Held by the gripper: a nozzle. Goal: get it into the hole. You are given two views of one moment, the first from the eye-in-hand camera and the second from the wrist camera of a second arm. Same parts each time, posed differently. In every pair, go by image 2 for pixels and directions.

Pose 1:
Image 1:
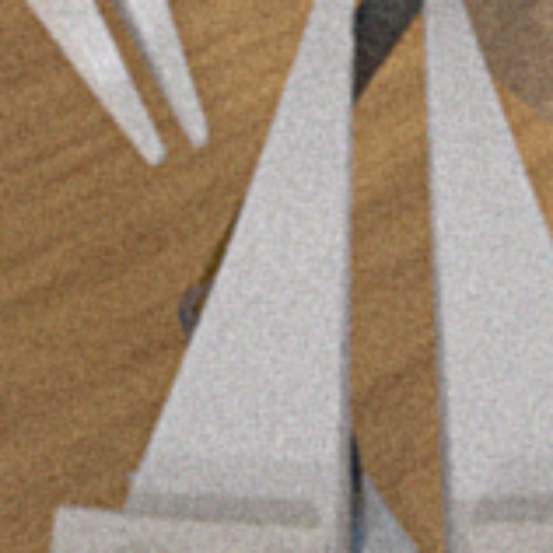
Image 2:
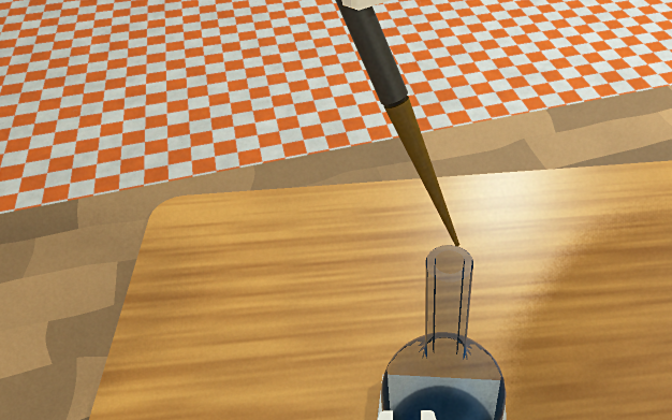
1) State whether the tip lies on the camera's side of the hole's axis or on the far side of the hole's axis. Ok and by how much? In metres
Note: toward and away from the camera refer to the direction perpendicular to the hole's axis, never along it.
0.0005 m to the camera's side

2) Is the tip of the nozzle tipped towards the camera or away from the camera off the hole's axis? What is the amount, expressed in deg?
12° towards

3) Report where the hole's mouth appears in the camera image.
(449, 261)

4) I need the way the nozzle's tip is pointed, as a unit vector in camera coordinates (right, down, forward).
[0.35, 0.81, 0.47]

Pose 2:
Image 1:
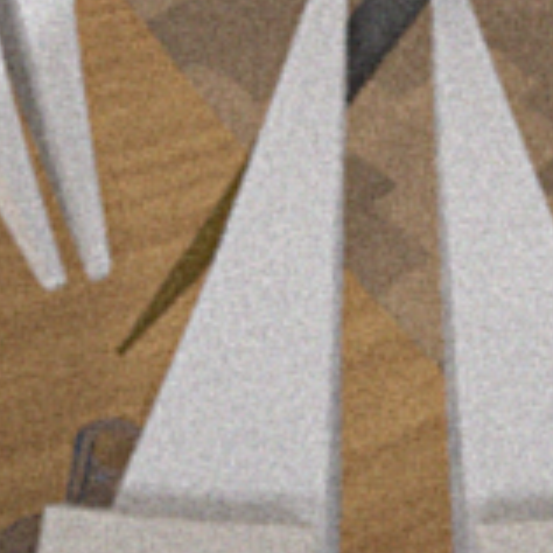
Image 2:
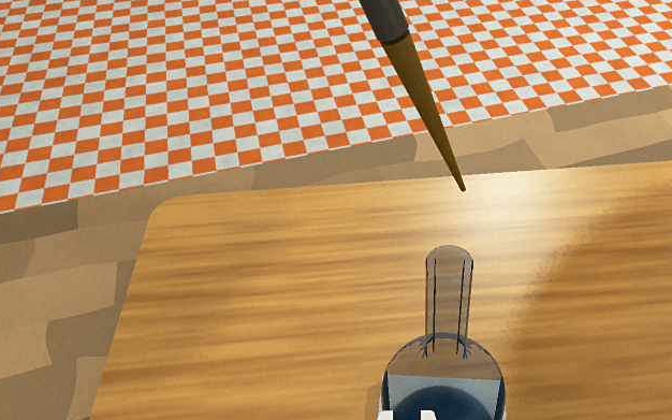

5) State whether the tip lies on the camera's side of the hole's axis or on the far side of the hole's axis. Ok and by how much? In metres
0.0010 m to the camera's side

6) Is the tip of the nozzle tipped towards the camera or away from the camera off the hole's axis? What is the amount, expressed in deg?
0°

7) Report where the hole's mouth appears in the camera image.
(449, 261)

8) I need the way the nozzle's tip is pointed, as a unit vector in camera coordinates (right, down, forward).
[0.35, 0.70, 0.62]

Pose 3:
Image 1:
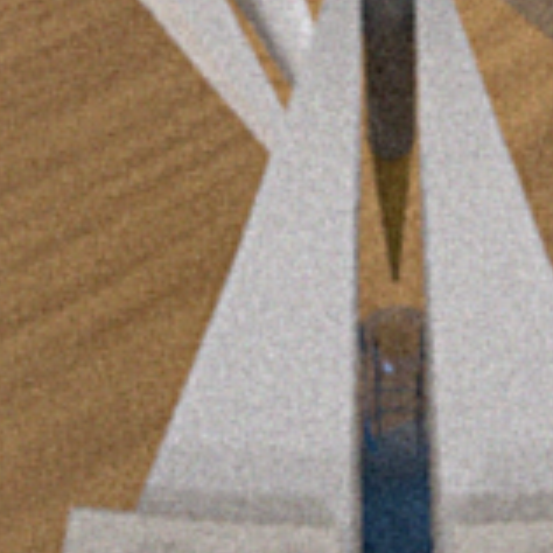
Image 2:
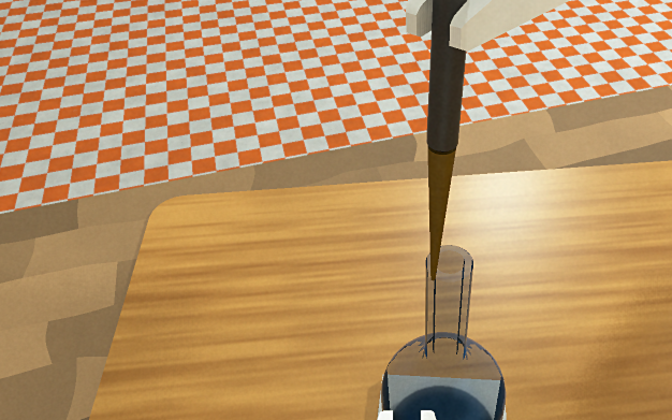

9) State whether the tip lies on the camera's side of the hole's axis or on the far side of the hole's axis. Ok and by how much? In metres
0.0073 m to the camera's side

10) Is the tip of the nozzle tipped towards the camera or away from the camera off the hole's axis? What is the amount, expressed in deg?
3° towards

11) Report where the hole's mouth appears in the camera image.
(449, 261)

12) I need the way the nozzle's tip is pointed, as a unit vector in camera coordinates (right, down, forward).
[-0.04, 0.76, 0.65]

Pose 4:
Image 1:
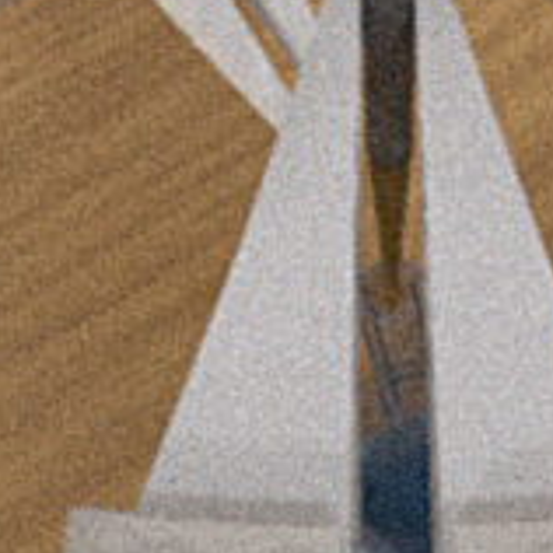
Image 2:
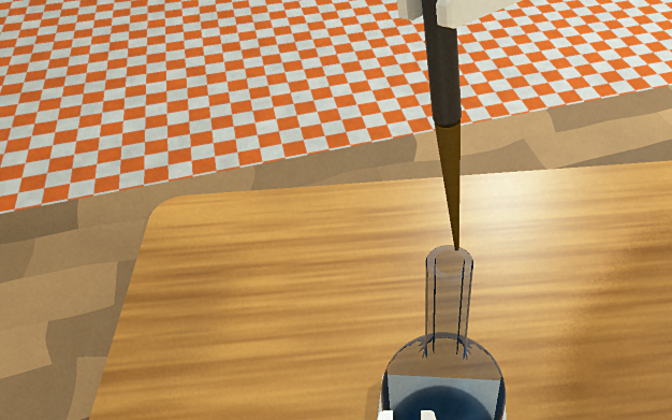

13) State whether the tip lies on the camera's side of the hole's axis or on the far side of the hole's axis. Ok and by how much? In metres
0.0036 m to the far side

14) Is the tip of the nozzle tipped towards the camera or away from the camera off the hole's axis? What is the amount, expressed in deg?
2° towards

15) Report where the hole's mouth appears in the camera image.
(449, 261)

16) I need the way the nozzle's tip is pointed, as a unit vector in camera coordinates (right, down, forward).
[0.08, 0.76, 0.65]

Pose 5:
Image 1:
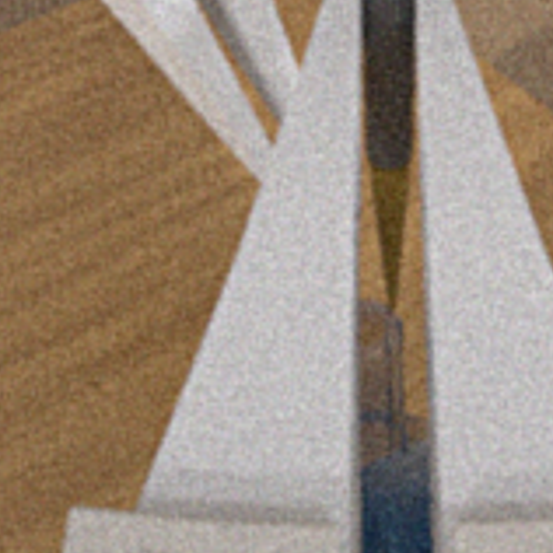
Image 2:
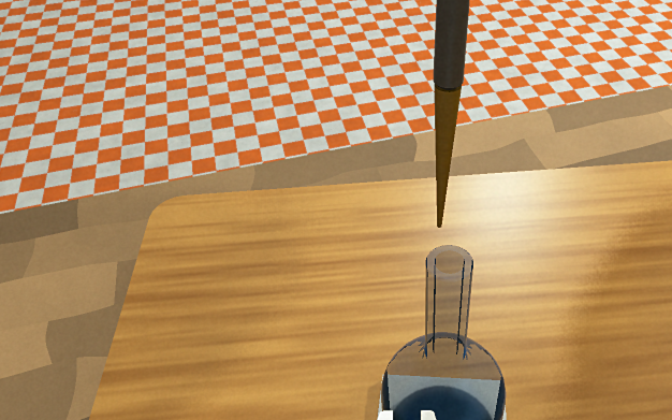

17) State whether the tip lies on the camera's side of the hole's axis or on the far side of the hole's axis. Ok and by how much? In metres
0.0039 m to the far side

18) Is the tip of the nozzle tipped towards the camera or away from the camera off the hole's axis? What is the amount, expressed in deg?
4° towards

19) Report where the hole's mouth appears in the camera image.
(449, 261)

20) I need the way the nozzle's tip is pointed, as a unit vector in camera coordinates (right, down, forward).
[-0.03, 0.77, 0.63]
